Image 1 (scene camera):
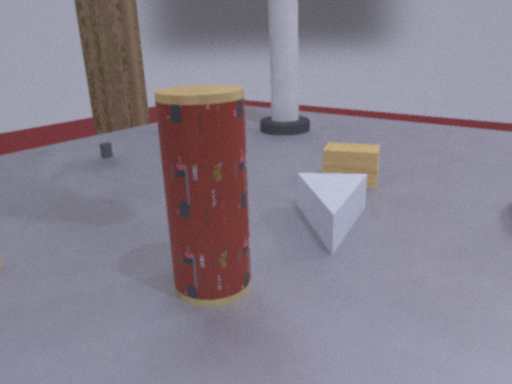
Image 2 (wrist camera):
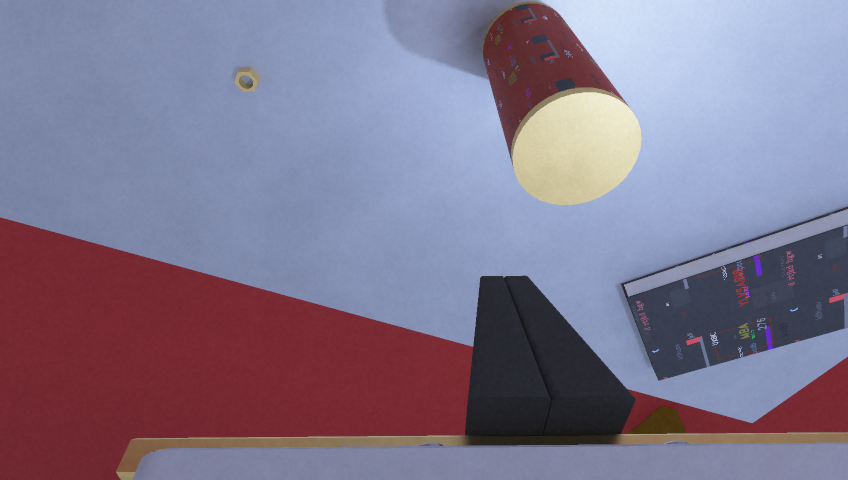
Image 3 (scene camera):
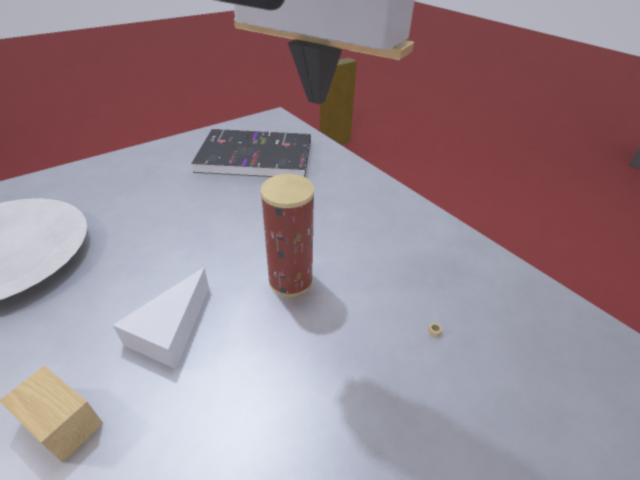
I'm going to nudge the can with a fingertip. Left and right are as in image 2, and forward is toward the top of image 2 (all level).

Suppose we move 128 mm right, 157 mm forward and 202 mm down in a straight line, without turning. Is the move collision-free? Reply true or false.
true
